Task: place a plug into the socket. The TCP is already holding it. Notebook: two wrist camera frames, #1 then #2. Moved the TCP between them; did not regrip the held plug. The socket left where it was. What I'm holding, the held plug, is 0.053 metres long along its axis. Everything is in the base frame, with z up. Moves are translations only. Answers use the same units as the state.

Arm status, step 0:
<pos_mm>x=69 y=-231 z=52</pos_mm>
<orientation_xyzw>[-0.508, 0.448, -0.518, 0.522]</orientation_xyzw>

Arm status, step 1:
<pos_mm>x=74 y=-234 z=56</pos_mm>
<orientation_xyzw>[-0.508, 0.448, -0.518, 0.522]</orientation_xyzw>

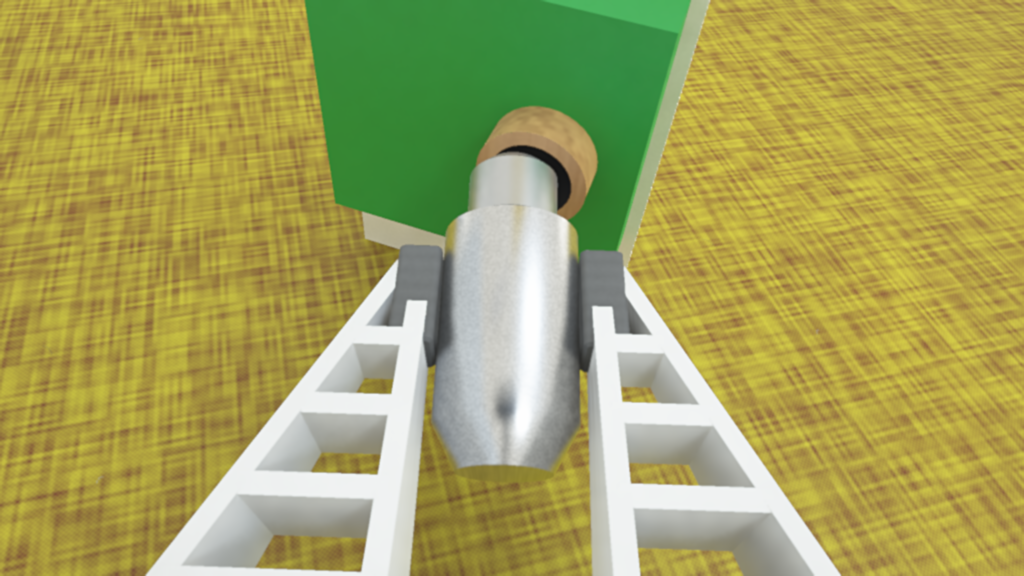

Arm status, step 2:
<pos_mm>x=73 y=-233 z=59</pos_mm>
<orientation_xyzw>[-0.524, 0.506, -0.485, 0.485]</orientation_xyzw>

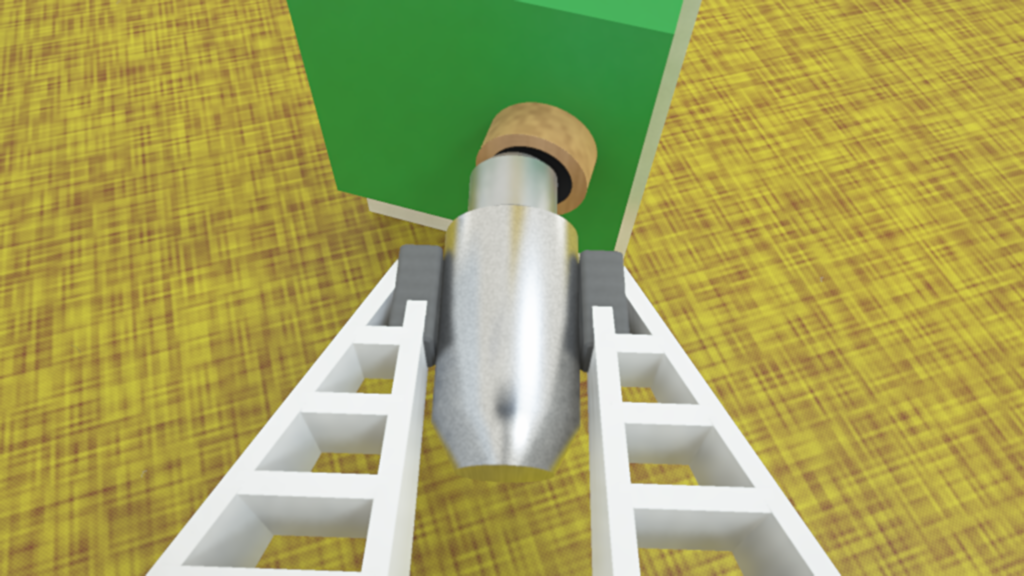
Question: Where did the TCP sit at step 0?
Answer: x=69 y=-231 z=52
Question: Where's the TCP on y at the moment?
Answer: -233
